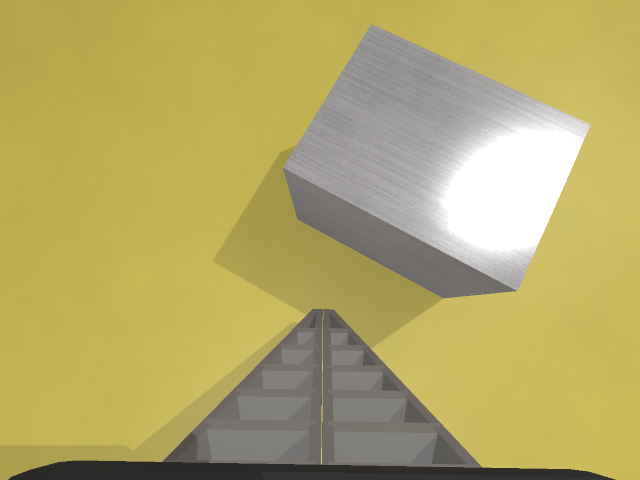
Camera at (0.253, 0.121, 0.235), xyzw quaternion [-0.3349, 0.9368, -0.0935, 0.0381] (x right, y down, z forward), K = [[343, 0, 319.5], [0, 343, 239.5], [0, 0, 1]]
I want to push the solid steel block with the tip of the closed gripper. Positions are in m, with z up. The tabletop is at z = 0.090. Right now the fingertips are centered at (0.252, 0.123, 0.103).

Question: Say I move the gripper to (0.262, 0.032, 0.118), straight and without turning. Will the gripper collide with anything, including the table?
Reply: Yes.
